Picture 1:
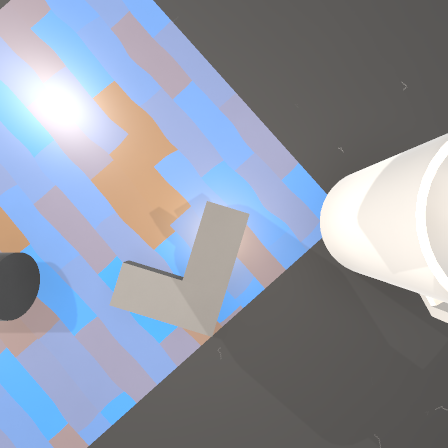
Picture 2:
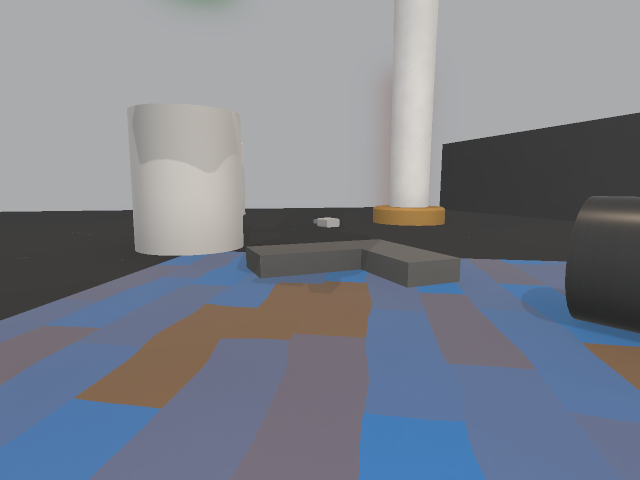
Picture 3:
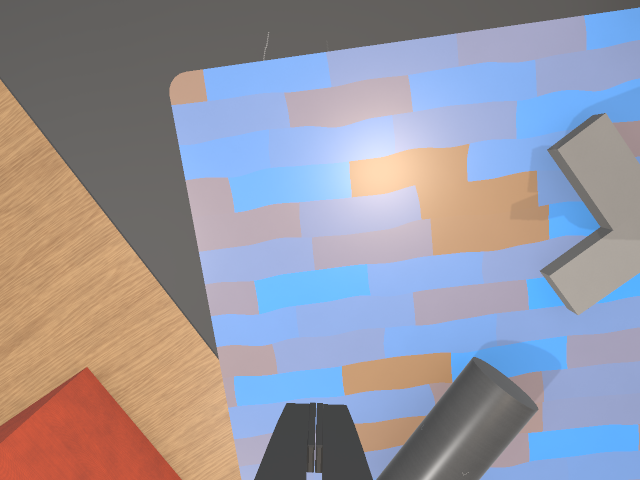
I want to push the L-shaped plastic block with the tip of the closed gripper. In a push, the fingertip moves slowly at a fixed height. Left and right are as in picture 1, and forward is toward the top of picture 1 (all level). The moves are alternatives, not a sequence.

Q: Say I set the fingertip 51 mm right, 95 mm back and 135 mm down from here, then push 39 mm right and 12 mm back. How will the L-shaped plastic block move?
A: It slides along with almost no turn.

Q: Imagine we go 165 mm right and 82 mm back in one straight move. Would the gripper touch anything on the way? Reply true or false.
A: false

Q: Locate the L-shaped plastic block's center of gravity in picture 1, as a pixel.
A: [189, 275]
